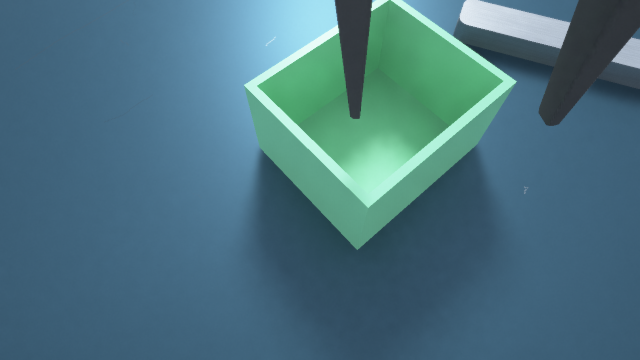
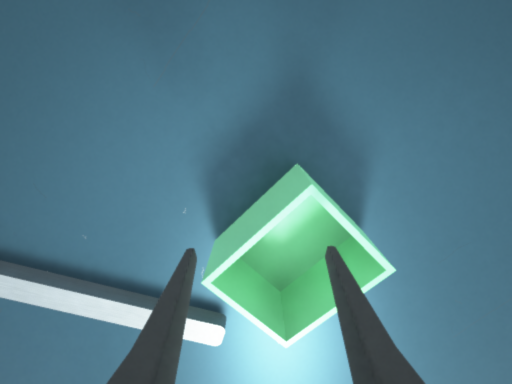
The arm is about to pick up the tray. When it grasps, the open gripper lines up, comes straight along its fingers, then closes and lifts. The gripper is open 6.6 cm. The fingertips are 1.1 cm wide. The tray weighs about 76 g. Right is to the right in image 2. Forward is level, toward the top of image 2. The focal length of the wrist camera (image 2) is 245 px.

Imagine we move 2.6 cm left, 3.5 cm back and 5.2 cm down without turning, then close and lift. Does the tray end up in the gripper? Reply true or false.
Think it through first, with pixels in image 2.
Open fingertips: (181, 254) and (268, 253)
Their height above the table: 1.8 cm
Way in: clear.
The fingers overlap it by 3.8 cm from their tips.
Width at the pads: 2.6 cm
Once gripped, the pads press on it about 15° from head-on.
Weight: about 76 g
Center of mass: (290, 249)
The pads can hold that.
Answer: true
